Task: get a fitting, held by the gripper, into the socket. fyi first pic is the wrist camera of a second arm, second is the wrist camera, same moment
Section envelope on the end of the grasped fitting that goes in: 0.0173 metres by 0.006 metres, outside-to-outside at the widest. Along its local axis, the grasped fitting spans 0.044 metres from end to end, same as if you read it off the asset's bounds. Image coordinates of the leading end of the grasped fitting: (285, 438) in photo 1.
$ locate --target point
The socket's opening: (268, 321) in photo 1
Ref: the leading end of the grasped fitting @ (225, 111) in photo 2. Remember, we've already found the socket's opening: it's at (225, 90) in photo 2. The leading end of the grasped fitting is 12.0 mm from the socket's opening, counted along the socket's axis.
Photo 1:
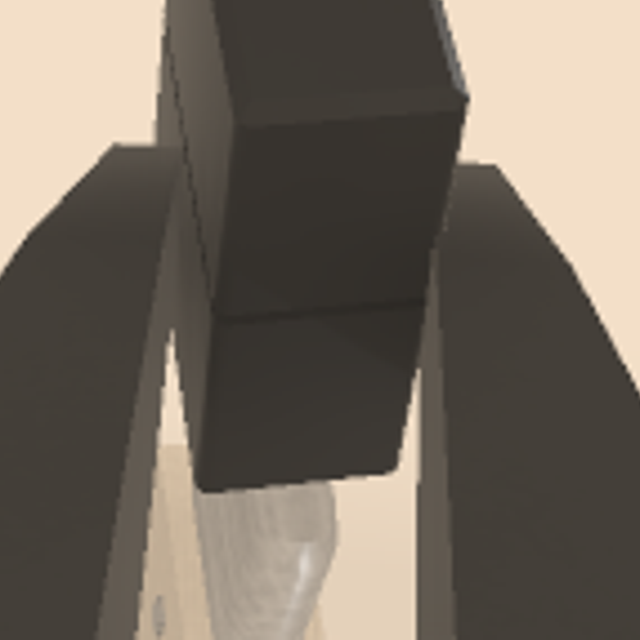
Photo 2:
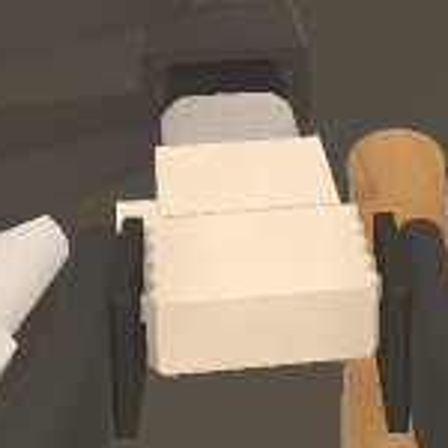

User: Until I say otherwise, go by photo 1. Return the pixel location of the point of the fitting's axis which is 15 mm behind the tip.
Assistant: (245, 560)

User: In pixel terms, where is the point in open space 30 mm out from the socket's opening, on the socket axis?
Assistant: (234, 578)

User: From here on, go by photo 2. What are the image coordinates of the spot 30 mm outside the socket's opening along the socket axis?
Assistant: (243, 188)

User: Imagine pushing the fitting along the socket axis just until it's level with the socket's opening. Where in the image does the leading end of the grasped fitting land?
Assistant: (219, 77)

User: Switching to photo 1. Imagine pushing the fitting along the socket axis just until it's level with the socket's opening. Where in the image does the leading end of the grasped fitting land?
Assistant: (301, 329)

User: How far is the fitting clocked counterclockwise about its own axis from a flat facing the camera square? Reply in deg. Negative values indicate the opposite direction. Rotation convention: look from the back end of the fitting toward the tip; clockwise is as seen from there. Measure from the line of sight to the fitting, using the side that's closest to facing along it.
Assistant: -25

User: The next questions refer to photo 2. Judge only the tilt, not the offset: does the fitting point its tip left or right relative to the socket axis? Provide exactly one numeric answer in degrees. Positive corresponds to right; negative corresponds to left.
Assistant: 0

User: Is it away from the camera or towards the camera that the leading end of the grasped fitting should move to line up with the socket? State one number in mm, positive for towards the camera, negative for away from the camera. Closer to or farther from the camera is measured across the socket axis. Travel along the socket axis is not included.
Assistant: -2.1

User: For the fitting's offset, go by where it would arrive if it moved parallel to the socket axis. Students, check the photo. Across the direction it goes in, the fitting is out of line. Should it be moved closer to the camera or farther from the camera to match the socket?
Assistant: Farther
